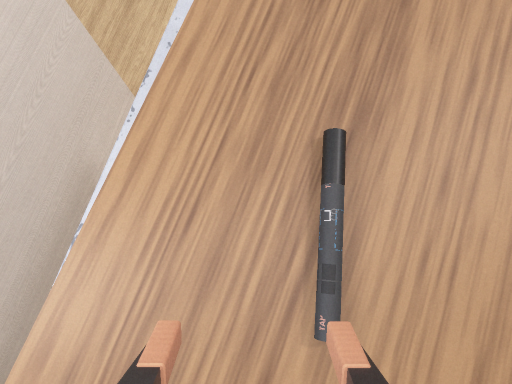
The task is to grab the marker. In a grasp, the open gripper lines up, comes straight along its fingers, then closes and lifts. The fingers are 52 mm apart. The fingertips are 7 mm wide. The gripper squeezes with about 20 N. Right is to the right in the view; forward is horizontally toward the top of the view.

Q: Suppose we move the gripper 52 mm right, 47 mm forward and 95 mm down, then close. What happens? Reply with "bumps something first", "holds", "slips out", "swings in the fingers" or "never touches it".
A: holds

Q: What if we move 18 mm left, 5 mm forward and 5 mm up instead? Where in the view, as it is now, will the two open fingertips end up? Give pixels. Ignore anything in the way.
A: (126, 318) and (276, 319)
